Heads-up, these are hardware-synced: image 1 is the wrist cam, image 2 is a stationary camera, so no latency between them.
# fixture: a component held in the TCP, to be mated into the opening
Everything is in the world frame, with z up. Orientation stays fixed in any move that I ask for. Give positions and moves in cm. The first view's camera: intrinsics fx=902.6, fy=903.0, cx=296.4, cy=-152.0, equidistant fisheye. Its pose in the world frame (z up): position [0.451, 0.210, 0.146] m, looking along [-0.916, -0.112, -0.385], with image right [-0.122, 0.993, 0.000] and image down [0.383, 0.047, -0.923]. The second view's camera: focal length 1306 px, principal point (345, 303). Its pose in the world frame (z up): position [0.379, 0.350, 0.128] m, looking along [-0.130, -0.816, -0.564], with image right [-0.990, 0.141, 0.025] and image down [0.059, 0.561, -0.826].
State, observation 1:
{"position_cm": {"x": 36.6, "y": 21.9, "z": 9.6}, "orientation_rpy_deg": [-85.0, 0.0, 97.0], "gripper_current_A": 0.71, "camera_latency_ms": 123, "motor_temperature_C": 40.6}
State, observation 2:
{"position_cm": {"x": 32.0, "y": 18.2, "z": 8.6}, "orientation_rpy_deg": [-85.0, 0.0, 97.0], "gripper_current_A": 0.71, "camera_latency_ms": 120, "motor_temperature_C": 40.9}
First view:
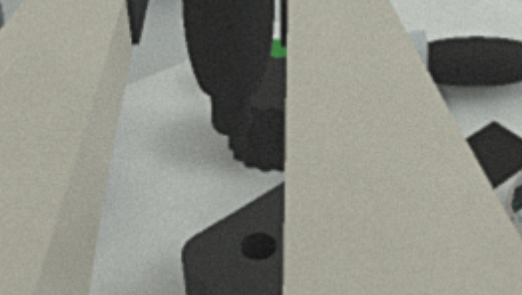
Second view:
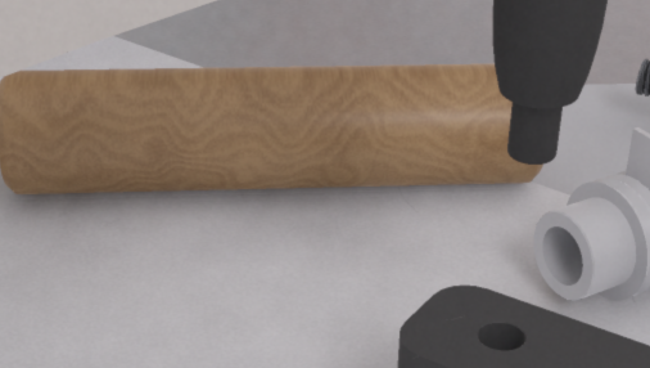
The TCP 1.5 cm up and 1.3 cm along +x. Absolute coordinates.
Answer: {"x": 33.3, "y": 18.2, "z": 10.1}

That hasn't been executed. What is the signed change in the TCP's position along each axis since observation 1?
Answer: {"x": -4.6, "y": -3.7, "z": -1.0}

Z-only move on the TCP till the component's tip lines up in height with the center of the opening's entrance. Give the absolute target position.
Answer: {"x": 32.0, "y": 18.2, "z": 5.6}
